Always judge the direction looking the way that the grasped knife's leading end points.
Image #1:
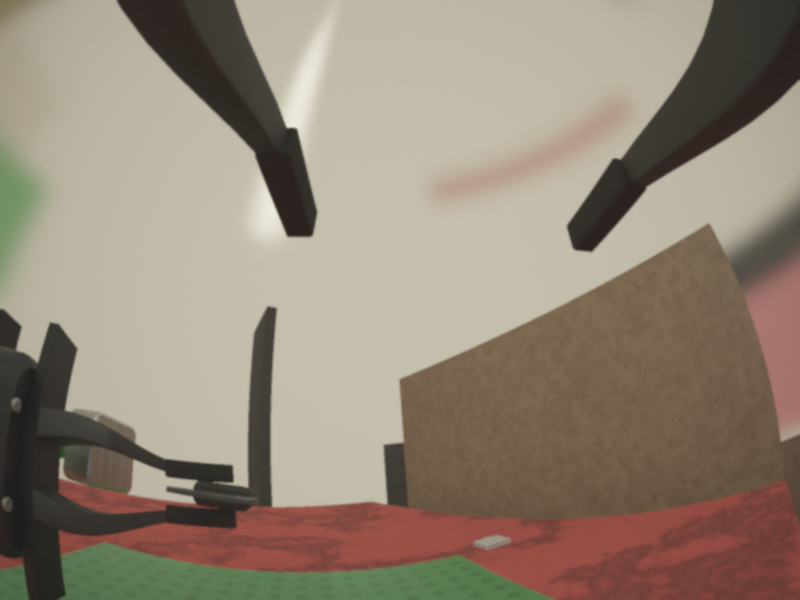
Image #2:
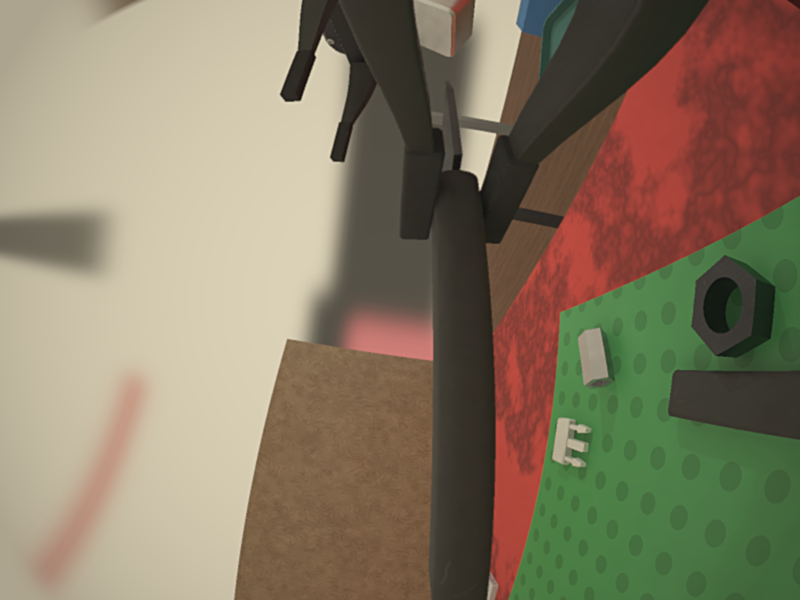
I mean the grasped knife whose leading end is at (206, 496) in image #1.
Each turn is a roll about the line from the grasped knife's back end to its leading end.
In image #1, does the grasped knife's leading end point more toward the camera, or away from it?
toward

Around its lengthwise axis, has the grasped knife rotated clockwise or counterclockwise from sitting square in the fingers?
counterclockwise
